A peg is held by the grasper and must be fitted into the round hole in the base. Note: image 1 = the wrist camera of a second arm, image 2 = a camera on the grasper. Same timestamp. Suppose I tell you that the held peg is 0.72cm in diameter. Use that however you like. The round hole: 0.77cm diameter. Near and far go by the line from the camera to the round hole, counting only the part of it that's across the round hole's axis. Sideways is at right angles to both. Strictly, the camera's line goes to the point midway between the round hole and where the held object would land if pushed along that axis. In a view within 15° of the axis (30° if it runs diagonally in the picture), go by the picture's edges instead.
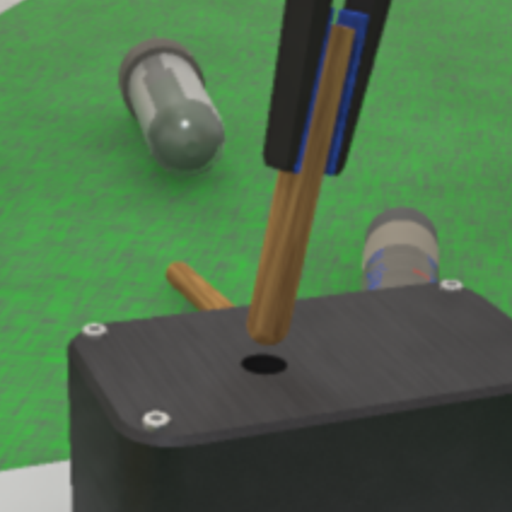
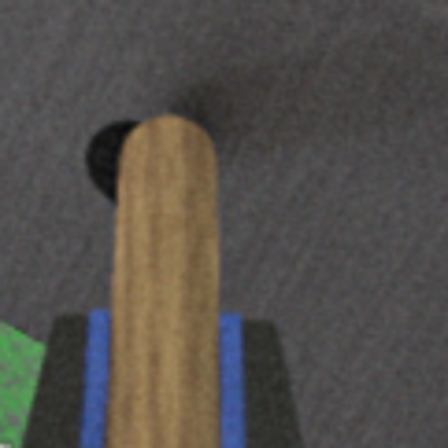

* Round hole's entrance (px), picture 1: (264, 364)
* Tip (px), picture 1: (263, 344)
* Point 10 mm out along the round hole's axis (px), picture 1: (266, 308)
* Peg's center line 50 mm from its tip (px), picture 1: (329, 40)
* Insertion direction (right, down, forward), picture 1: [-0.05, 0.89, 0.46]
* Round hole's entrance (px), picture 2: (133, 165)
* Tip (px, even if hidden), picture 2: (168, 142)
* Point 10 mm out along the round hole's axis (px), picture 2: (97, 224)
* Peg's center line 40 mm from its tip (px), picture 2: (163, 430)
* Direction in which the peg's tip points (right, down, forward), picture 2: [0.02, -0.35, 0.94]
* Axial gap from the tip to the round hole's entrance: 1.5 mm
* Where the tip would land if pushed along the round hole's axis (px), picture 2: (173, 134)
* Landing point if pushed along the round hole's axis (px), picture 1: (263, 352)
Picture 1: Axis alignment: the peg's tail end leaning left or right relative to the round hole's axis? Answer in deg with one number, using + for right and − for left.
+9
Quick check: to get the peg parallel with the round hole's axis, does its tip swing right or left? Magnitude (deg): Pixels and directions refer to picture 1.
Right, 9°
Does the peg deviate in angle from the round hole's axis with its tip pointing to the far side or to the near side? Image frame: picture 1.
Near side
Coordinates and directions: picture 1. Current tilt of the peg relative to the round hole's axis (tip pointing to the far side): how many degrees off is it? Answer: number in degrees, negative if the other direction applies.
-11
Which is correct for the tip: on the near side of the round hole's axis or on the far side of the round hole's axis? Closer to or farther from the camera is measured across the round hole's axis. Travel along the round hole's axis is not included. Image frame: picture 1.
Far side
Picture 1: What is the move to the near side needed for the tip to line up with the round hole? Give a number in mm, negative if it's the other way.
+4.4
